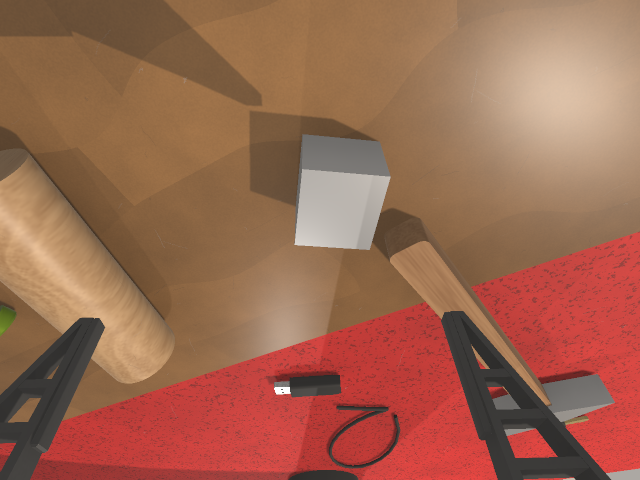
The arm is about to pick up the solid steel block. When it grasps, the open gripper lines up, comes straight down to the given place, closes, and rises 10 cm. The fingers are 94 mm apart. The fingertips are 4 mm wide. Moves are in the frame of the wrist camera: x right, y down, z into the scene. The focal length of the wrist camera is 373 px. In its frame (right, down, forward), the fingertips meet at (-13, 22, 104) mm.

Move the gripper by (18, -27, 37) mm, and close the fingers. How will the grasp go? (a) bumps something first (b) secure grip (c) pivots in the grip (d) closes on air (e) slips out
d

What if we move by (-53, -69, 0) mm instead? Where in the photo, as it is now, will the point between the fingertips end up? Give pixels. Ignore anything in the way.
(84, 70)

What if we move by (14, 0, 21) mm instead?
(325, 305)

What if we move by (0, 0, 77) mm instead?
(294, 285)

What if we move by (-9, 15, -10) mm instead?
(234, 386)

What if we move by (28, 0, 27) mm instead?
(364, 302)

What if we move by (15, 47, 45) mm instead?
(327, 412)

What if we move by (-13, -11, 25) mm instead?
(246, 271)
